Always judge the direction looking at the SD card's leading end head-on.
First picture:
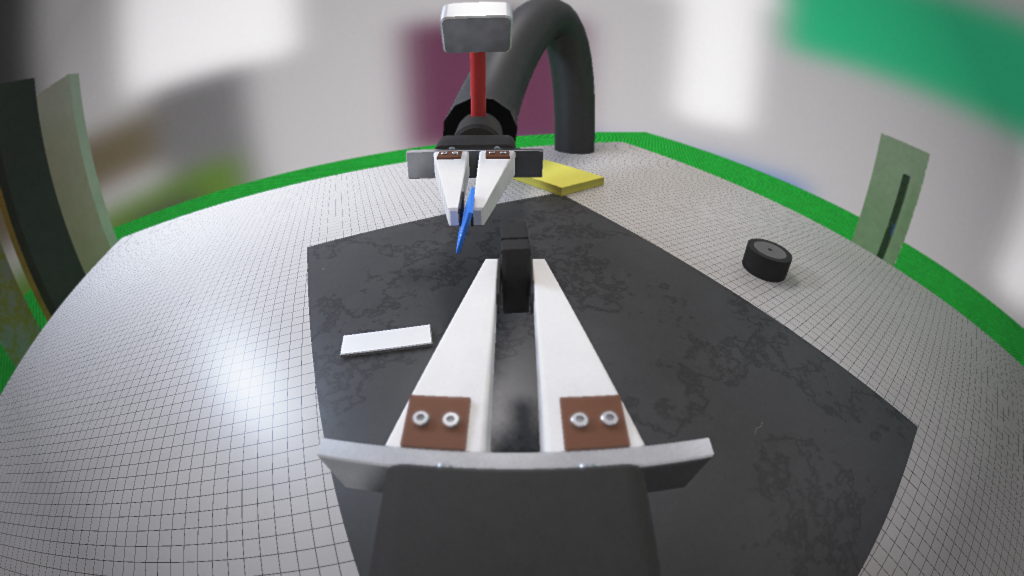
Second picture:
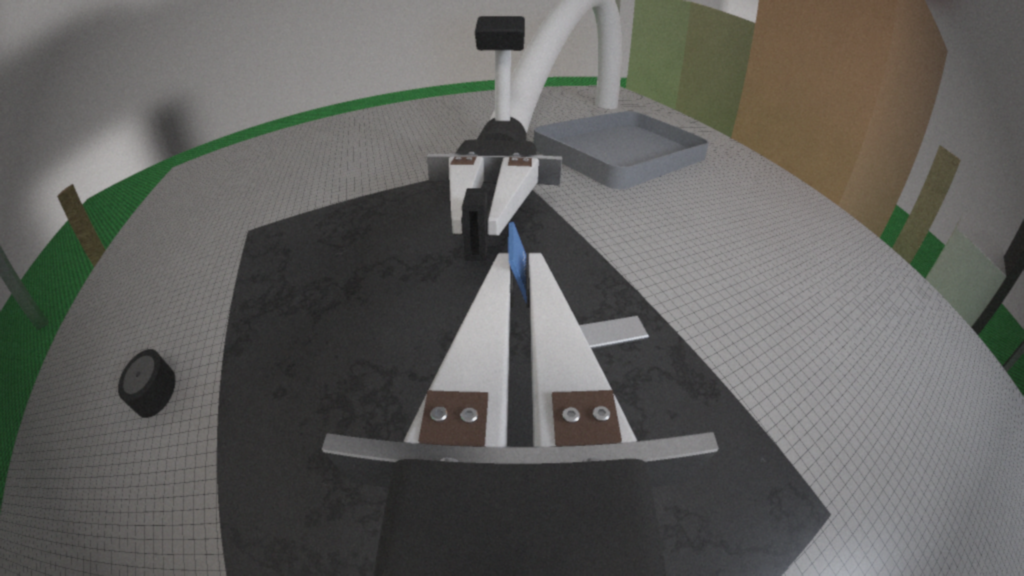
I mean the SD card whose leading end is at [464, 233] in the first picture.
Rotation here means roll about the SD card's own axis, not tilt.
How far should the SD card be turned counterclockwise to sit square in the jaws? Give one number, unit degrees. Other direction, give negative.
18
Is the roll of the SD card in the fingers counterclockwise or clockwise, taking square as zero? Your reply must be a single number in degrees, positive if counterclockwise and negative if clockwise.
-18
